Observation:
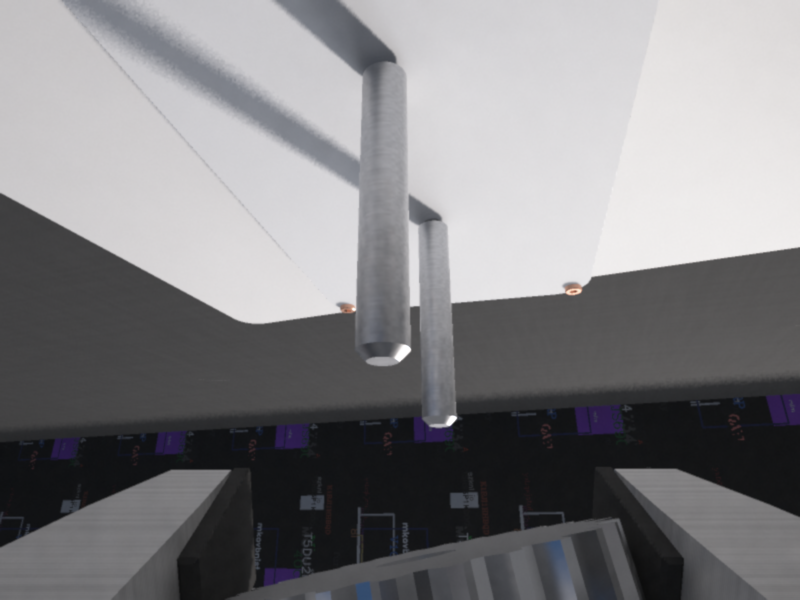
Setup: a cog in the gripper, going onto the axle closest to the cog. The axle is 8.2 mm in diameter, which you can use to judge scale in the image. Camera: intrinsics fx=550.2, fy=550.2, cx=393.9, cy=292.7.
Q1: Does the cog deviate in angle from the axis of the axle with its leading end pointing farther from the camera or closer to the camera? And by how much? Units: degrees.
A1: 0 degrees

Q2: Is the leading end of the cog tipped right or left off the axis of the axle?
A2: left

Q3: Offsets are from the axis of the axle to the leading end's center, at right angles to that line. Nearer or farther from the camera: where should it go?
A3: farther
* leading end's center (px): [415, 558]
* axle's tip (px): [382, 361]
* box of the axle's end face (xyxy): [366, 356, 399, 365]
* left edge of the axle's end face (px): [366, 361]
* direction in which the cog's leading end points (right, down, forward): [-0.19, -0.90, 0.39]
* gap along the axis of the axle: 25.9 mm
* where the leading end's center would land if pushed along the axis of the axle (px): [412, 358]
